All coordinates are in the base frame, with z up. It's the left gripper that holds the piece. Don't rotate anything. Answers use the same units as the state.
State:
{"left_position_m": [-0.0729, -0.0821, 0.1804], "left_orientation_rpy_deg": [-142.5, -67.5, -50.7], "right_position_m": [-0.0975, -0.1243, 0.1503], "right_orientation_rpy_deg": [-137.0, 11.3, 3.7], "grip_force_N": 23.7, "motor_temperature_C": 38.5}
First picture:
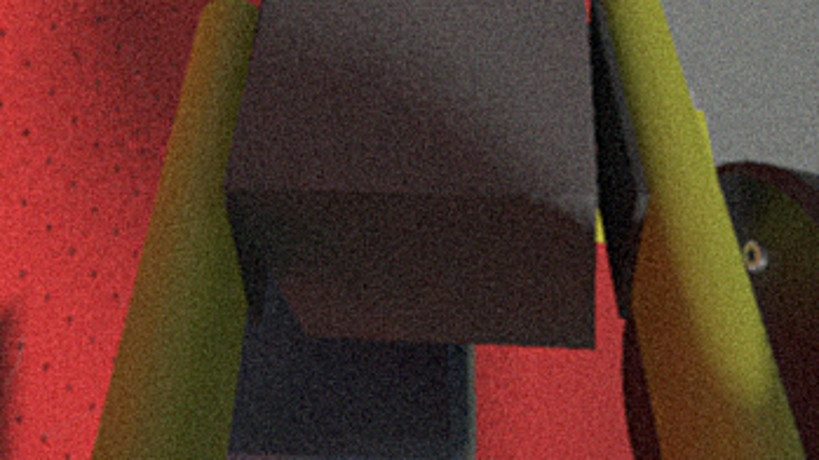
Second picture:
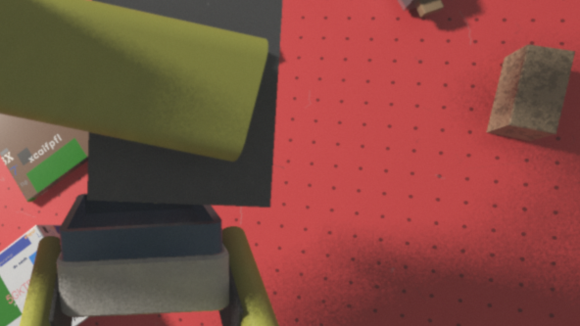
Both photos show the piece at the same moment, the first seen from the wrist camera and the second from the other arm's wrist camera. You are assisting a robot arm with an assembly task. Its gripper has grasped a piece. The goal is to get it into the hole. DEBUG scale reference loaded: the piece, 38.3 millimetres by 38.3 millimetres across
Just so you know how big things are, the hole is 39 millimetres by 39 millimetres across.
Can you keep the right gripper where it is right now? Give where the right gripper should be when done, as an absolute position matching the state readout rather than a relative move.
[-0.0975, -0.1243, 0.1503]
